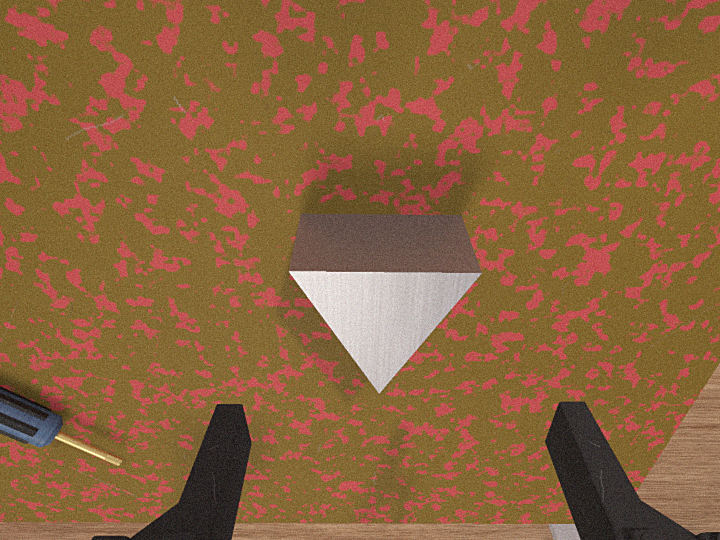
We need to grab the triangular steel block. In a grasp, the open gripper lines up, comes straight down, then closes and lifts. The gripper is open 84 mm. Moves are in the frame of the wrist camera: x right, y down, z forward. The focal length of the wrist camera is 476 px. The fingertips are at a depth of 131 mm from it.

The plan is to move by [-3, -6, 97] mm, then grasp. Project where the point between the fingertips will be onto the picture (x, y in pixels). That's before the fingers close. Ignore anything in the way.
[376, 345]

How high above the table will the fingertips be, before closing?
14 mm

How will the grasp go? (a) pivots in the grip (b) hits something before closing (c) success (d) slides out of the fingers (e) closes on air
d
